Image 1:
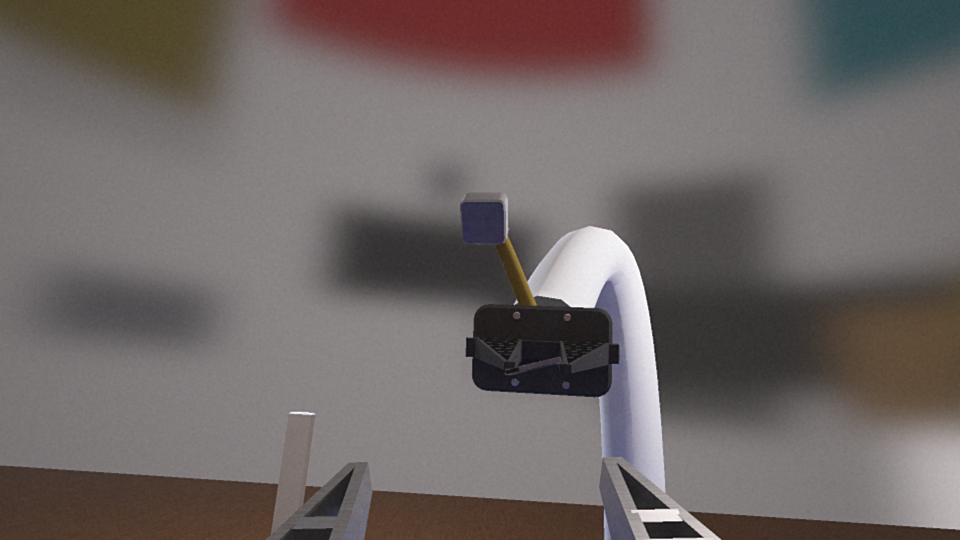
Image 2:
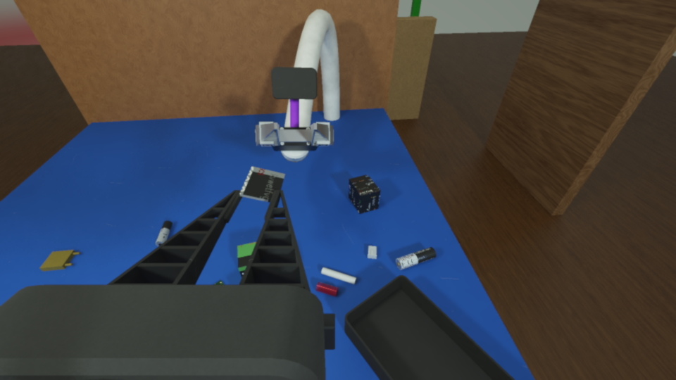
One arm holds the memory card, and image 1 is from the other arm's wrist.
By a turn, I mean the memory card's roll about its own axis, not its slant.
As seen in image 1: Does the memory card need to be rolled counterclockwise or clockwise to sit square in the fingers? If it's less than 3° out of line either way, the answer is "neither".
Clockwise
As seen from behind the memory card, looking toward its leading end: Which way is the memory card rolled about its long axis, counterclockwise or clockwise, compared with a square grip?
Clockwise
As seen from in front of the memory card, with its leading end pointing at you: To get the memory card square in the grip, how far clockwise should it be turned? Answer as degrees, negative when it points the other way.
+16
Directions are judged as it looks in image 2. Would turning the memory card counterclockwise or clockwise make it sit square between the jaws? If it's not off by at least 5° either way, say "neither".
Counterclockwise
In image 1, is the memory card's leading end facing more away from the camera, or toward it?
Toward
